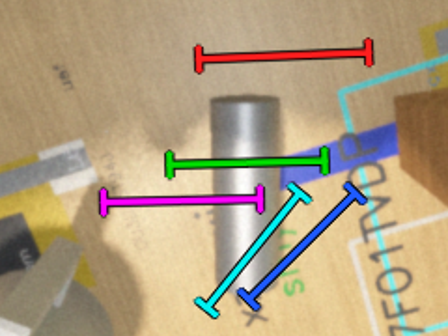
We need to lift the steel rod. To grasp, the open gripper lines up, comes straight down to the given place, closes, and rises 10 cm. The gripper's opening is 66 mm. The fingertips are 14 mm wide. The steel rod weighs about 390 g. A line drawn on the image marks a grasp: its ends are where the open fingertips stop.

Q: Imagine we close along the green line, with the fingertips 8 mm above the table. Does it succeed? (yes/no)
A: yes
